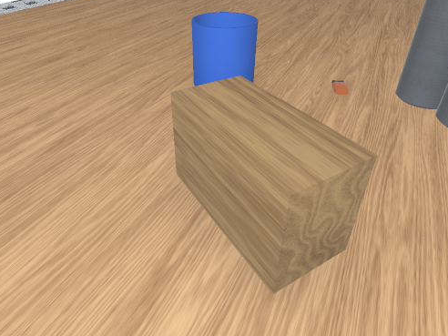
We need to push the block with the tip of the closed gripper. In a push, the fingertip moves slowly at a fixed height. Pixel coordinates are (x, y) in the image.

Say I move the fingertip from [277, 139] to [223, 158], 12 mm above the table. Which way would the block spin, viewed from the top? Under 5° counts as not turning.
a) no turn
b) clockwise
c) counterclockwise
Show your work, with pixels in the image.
In the image, it goes mostly left.
The center of mass is at [253, 166]. Projected to the push's height, it's at [251, 194].
The push's line passes above the center of mass.
Pushing left, above the center of mass, turns it counterclockwise.
Answer: c
